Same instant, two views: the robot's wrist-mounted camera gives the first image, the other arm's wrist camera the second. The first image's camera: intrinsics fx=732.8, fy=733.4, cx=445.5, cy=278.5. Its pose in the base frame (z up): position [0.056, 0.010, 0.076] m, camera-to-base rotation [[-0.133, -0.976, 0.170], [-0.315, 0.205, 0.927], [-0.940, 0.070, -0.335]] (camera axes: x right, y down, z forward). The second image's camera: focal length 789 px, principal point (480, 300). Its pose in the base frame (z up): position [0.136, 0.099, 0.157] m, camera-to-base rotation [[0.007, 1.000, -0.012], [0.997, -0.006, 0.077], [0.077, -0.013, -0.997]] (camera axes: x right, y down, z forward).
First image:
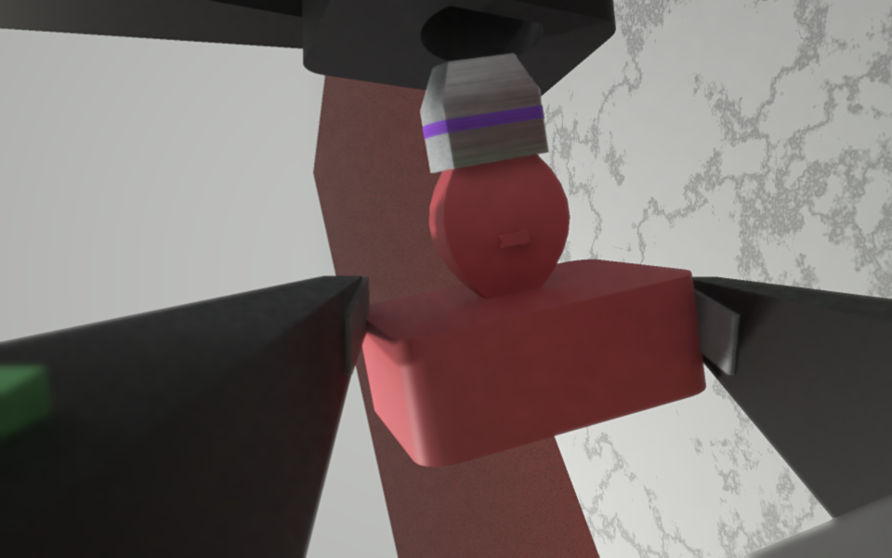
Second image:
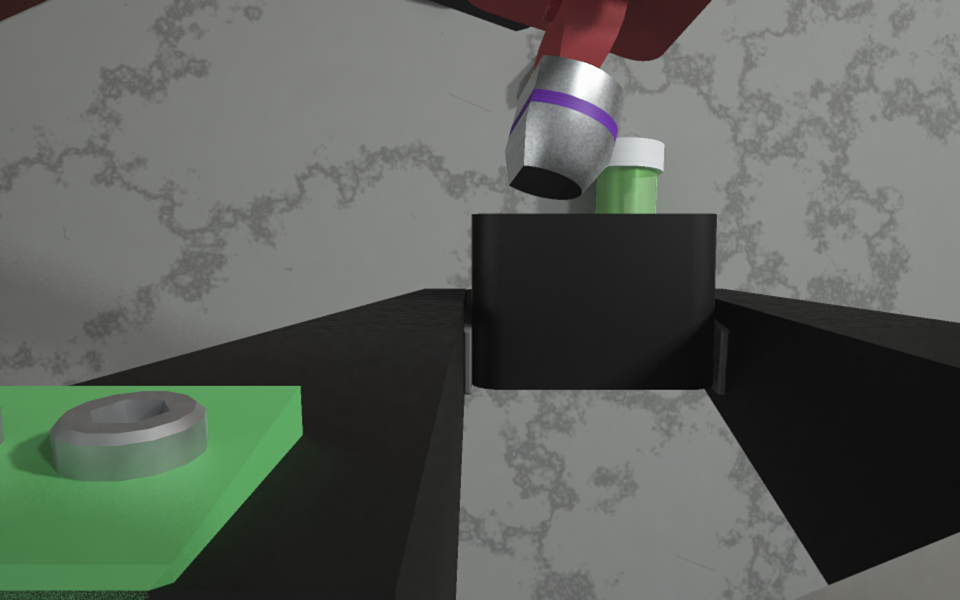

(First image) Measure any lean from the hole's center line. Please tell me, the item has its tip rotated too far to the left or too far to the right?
Too far to the left.
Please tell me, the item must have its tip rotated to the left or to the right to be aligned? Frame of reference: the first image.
To the right.
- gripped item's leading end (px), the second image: (539, 183)
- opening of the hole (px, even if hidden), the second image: (538, 217)
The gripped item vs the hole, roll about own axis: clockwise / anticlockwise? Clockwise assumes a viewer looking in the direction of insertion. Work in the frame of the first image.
anticlockwise
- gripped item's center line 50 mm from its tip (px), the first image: (518, 339)
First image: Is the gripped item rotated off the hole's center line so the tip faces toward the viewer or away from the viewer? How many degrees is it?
toward, 20 degrees
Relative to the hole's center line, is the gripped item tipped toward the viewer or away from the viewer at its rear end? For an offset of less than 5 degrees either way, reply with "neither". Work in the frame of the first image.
away
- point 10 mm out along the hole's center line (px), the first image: (485, 86)
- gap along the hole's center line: 5.7 mm
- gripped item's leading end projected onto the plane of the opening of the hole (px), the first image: (471, 32)
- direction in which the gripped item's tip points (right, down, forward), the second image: [-0.25, 0.95, -0.17]
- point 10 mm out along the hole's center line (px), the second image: (538, 158)
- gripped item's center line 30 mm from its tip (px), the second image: (580, 23)
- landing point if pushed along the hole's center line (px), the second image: (539, 217)
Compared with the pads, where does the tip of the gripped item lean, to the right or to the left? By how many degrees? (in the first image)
left, 10 degrees
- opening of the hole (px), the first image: (482, 34)
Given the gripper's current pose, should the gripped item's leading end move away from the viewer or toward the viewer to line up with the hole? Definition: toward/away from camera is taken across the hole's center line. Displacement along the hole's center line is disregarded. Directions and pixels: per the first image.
away
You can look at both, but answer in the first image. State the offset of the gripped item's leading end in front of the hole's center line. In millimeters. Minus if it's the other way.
0.8
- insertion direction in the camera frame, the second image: [0.00, 1.00, 0.08]
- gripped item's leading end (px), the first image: (473, 62)
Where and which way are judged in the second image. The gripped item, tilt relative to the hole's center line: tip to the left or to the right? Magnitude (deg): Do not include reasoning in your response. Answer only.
left, 14 degrees
